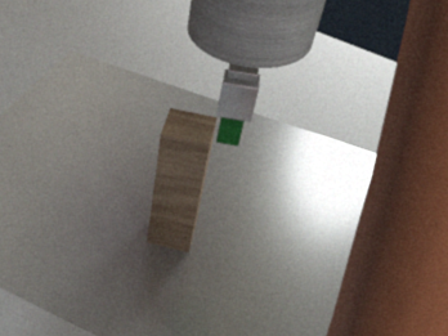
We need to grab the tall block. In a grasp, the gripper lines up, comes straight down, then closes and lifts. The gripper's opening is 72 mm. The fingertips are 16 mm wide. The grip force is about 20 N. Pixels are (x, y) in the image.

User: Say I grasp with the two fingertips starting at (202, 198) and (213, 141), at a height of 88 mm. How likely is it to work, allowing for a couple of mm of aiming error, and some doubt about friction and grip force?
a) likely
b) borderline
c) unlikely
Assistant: a
